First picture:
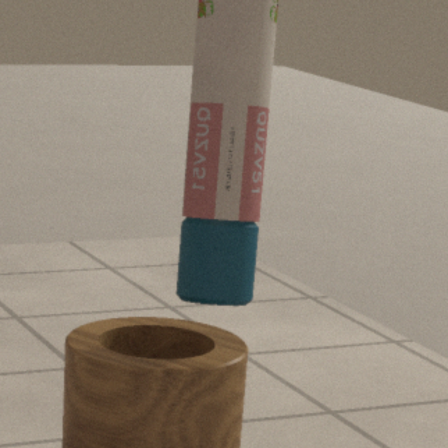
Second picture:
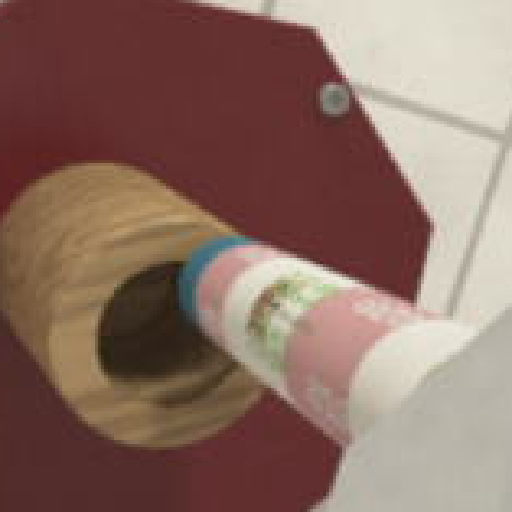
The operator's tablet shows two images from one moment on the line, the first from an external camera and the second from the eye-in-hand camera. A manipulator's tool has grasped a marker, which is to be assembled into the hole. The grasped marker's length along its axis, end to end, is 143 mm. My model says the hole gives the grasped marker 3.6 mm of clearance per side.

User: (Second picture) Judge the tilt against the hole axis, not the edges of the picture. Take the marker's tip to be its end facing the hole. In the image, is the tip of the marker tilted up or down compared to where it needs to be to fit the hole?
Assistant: down
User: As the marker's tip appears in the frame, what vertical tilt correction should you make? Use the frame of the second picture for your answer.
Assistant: Tip tilted up
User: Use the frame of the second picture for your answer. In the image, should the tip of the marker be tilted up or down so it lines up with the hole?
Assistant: up
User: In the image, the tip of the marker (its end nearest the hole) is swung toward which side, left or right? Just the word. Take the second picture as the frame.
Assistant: right
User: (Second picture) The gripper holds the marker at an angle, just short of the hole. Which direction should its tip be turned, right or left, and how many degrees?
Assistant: Left, 7 degrees
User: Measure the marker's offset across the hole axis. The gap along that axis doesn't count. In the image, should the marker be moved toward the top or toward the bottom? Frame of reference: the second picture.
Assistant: Bottom
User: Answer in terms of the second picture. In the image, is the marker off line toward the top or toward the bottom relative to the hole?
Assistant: Toward the top
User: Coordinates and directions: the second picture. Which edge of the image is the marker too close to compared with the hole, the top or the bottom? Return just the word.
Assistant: top
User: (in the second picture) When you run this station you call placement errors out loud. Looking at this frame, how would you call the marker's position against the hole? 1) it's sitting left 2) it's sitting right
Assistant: 2
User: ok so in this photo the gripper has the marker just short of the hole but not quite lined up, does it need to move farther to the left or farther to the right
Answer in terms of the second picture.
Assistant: farther to the left
